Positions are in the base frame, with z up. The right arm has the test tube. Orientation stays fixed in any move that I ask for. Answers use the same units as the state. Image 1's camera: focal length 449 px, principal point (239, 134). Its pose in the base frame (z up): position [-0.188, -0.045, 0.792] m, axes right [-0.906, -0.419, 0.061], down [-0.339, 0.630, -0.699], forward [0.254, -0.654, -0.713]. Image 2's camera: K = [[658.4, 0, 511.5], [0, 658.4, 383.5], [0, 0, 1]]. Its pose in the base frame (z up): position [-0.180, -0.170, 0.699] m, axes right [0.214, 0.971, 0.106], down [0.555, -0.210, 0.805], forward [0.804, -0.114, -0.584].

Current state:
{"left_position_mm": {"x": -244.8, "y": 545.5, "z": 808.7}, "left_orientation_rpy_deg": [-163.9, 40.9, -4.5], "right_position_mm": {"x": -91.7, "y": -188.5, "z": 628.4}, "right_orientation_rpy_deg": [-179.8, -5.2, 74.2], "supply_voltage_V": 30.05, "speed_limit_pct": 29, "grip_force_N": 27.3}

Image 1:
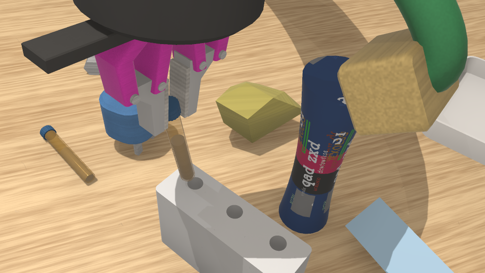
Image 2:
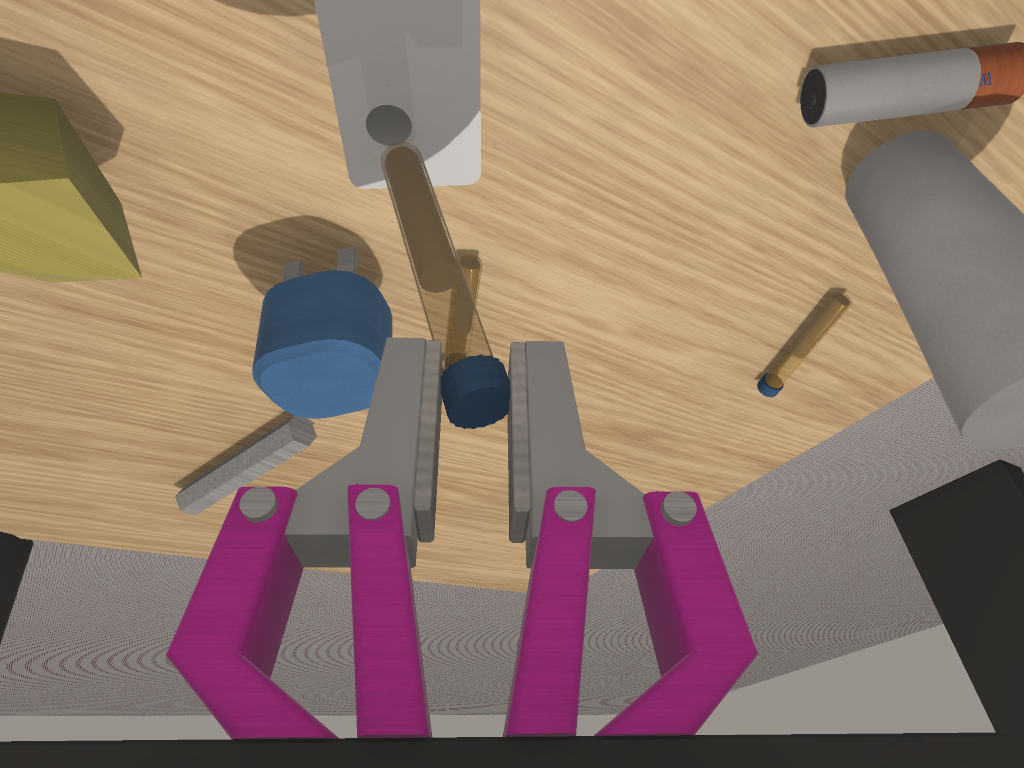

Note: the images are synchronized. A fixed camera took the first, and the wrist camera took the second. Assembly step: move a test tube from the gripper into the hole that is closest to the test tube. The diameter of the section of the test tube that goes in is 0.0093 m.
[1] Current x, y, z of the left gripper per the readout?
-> {"x": -244.8, "y": 545.5, "z": 808.7}
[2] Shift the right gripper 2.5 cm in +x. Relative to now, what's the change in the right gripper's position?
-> {"x": 25.0, "y": 0.0, "z": 0.0}
